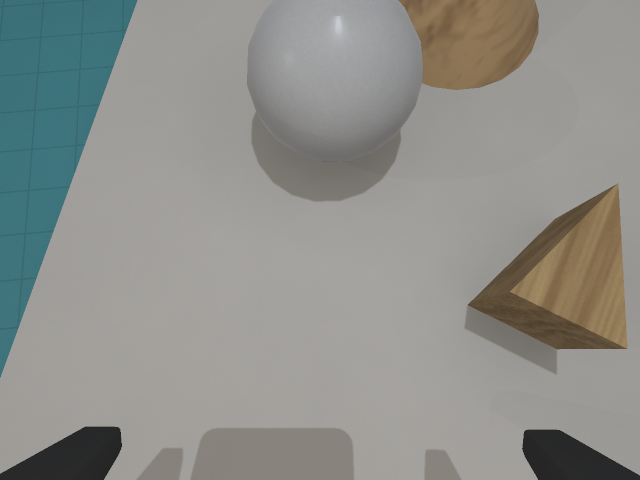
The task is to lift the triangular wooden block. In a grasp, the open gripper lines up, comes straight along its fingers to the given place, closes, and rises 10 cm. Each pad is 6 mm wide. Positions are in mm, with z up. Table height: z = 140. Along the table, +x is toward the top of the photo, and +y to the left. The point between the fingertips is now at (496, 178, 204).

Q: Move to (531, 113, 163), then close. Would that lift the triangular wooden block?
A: Yes.
